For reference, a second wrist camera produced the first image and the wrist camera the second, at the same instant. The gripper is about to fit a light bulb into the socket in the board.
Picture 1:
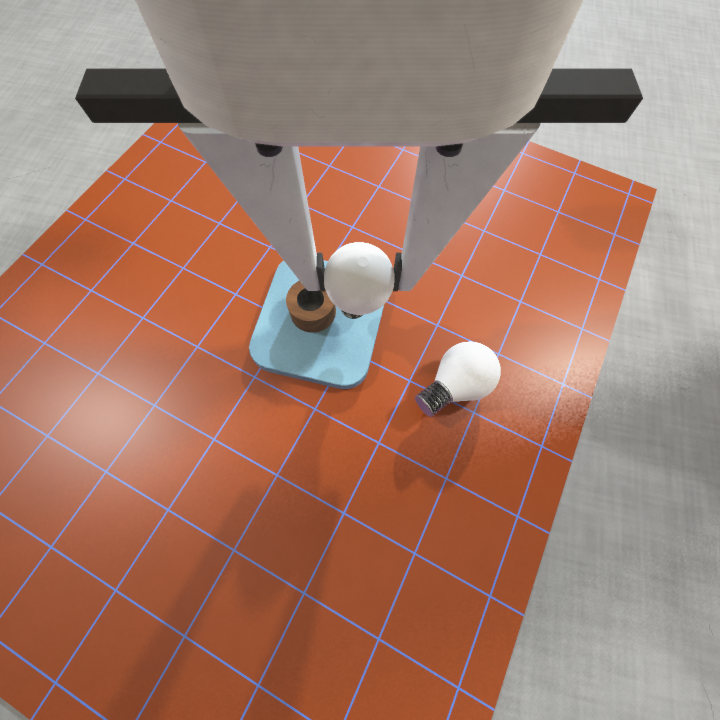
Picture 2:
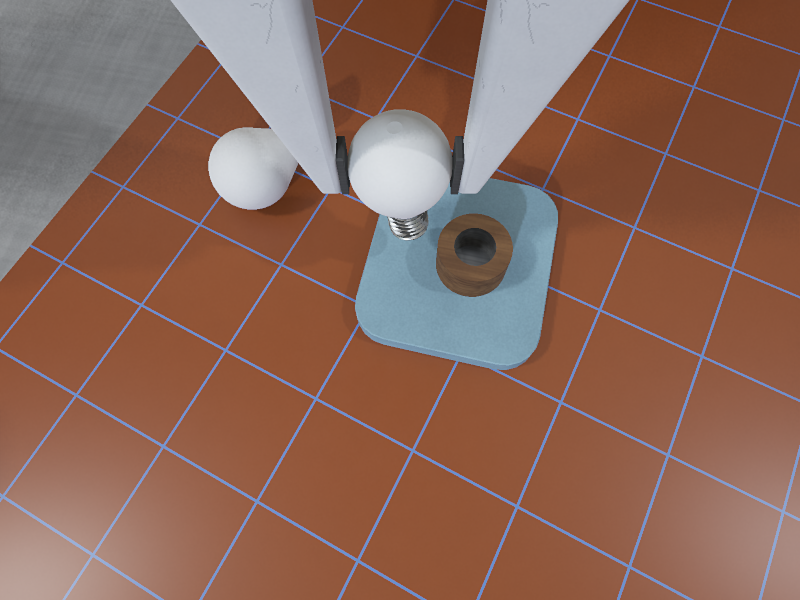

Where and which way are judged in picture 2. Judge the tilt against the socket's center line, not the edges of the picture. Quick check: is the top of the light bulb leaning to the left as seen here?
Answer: Yes.

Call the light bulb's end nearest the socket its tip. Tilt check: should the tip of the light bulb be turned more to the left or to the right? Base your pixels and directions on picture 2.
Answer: left

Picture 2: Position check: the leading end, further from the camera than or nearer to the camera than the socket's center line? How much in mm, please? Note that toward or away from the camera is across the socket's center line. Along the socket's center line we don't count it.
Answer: Further, 3.3 mm

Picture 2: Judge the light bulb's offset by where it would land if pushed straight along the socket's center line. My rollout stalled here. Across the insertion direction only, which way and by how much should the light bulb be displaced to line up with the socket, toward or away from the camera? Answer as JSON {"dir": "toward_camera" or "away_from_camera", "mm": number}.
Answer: {"dir": "toward_camera", "mm": 3.3}

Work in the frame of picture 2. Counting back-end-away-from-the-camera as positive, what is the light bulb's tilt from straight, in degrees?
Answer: 5 degrees

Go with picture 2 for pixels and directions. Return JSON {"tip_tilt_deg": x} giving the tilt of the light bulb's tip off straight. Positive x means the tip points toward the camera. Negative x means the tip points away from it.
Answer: {"tip_tilt_deg": 5}

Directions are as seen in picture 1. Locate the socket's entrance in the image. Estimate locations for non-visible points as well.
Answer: [310, 298]

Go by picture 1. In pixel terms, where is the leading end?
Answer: [353, 307]

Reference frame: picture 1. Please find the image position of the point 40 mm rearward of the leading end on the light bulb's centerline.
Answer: [362, 262]

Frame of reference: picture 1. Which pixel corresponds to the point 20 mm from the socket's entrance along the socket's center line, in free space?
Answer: [305, 275]

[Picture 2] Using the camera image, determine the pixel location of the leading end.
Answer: [408, 224]

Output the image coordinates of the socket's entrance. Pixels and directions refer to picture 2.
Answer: [475, 246]

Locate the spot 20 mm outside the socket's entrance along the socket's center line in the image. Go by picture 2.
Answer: [483, 213]

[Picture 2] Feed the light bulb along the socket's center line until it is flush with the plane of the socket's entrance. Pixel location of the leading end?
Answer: [409, 229]

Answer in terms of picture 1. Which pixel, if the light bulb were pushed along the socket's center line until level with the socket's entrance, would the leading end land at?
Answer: [353, 310]
